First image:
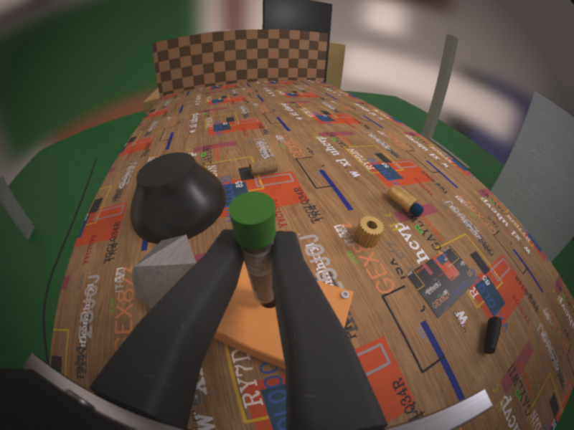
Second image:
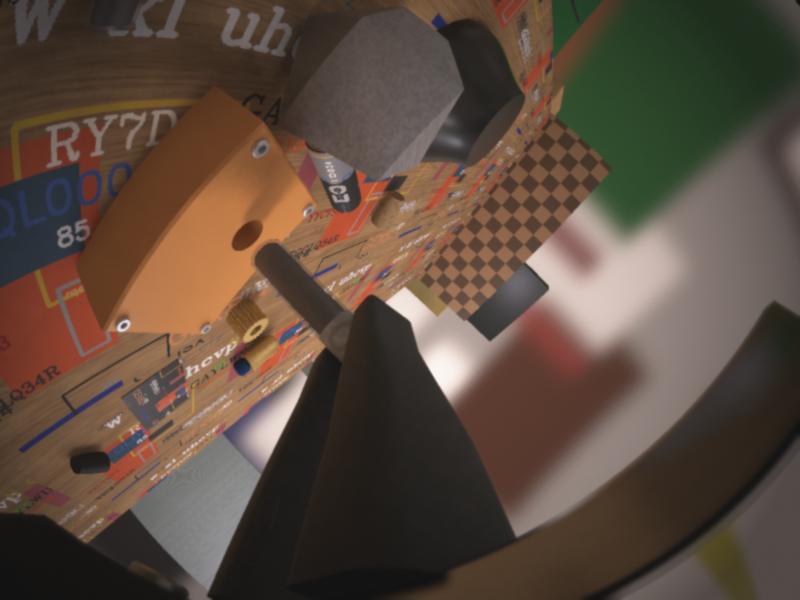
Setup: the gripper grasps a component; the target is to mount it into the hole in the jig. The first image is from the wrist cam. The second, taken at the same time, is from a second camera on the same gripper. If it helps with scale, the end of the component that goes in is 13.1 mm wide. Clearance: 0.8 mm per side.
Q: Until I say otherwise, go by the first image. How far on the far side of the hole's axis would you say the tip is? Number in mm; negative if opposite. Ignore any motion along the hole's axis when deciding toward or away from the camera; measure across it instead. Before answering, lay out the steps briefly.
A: The first image: tip at (264, 294), hole at (269, 298)
The second image: tip at (264, 252), hole at (247, 235)
Let g be the gap along the axis, d the offset away from the first image's camera, and s the offset to the right in the first image
s ≈ -2.6 mm
In the first image it looks 2.6 mm out along the axis: 0.42 g + 0.91 d + 0.02 s = 2.6
In the second image it looks 8.4 mm out along the axis: 0.84 g + 0.44 d + 0.32 s = 8.4
Solving: g = 12.5 mm, d = -2.8 mm
Answer: -2.8

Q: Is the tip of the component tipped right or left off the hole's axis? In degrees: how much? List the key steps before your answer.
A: Tip at (264, 294)
50 mm back along its center line: (257, 245)
If it were straight, that would be at (260, 241)
The difference has a component of 3.2 px left
At about 2.41 px/mm, that's 3.2 / 2.41 = 1.3 mm
Its back end leans asin(1.3 / 50) = 1° that way, so its tip points right
Answer: right, 1 degree

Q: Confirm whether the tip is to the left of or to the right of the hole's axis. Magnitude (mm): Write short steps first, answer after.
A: Tip at (264, 294), hole at (269, 298)
Gap along the axis ≈ 12.5 mm
Pushed straight in, it lands at (265, 302)
Its miss has a component of 4.0 px left
Scale that way ≈ 1.55 px/mm
Offset = 4.0 / 1.55 = 2.6 mm
Answer: left, 2.6 mm

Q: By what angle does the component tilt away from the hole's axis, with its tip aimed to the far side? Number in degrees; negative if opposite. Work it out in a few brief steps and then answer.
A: If it were straight, the component would be seen about 26° from end-on
It's seen about 23° from end-on
Its back end leans 26 - 23 = 3° to the near side, so its tip points to the far side
Answer: 3
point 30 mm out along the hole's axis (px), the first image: (268, 274)
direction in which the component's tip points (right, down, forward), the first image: [-0.01, 0.68, 0.73]
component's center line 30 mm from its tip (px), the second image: (321, 312)
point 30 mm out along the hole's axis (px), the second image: (298, 290)
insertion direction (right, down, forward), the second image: [-0.73, -0.68, 0.09]
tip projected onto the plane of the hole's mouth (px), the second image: (244, 230)
